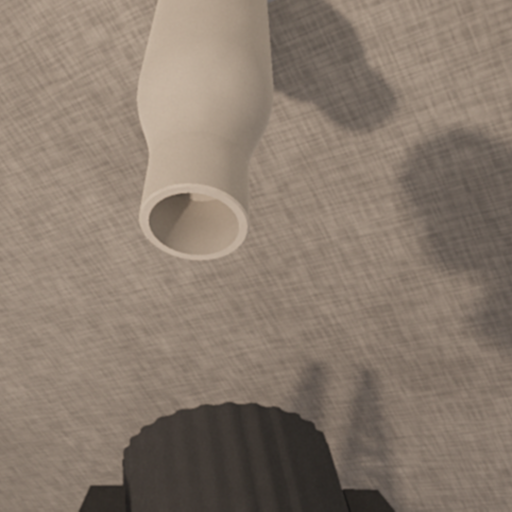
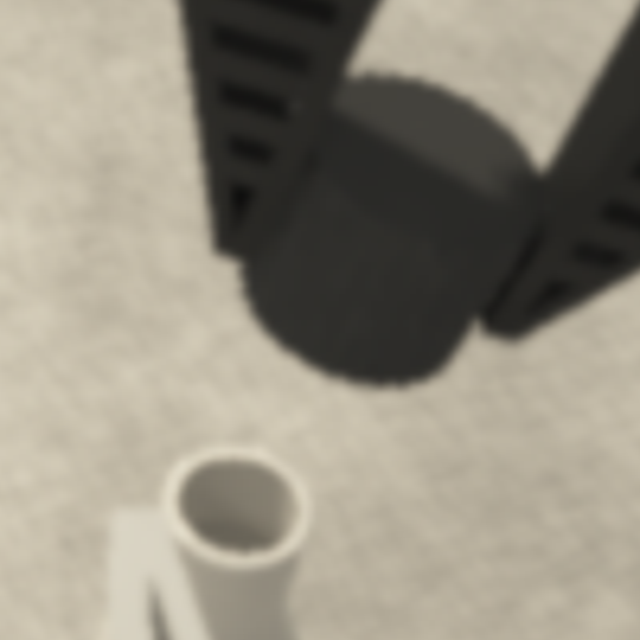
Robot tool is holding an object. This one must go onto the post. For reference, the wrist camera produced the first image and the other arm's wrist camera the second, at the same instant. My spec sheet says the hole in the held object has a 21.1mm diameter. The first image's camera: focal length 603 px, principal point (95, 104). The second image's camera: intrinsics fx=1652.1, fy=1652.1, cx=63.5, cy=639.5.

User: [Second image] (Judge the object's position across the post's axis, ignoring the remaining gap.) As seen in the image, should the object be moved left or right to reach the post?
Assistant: Left
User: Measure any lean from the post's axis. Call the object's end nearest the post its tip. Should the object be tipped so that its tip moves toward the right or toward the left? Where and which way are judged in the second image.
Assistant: Its tip should move toward the right.
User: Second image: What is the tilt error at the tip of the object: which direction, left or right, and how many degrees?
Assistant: Left, 9.7°
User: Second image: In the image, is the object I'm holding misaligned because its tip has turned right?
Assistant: No
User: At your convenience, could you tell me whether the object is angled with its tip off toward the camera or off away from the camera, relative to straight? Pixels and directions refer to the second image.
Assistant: Toward
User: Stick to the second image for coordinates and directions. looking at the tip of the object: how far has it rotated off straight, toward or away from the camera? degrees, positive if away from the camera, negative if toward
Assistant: -4.5°
